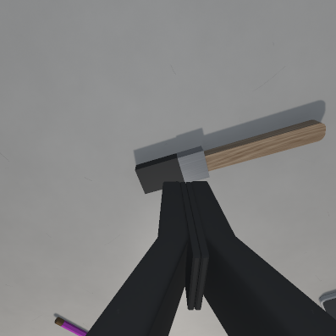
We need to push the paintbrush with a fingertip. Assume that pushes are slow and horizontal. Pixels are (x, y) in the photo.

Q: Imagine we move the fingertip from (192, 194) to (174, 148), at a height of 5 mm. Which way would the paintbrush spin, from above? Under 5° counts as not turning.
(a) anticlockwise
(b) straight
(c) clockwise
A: c
